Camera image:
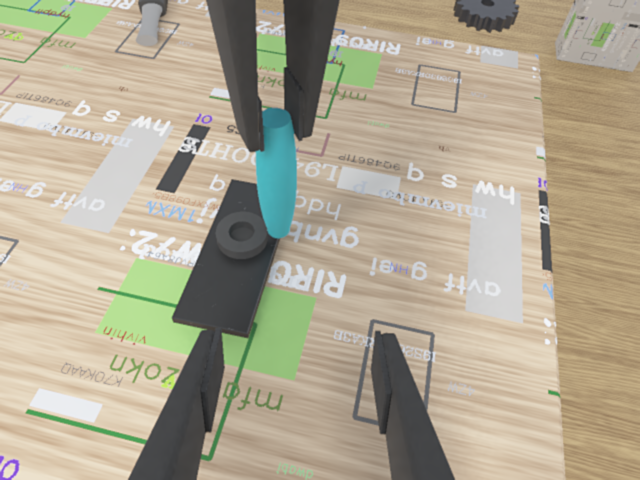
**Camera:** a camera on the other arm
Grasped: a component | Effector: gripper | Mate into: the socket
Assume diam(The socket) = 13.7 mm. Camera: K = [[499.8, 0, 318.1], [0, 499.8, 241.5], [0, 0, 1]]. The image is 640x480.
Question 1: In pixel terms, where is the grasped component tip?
x=278, y=229

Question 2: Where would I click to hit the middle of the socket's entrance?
x=241, y=231

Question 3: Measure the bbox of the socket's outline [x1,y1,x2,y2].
[228, 221, 254, 241]

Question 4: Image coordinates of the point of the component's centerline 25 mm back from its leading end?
x=277, y=198

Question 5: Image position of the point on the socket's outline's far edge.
x=241, y=221

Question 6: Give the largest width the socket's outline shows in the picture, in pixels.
26

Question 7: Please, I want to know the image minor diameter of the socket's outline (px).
20

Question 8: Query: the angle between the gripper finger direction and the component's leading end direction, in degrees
0

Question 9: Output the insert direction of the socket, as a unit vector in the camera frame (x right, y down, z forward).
[-0.04, 0.59, 0.80]

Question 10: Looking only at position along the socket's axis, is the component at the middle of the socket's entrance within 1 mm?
Yes

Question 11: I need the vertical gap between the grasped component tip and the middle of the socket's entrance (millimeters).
0

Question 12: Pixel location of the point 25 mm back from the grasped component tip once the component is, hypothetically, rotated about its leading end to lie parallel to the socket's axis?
x=277, y=198

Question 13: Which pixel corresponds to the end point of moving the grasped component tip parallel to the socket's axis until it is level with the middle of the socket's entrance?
x=278, y=230

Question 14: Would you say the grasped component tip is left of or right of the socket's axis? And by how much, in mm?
20 mm right

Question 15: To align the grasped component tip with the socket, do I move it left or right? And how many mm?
20 mm left
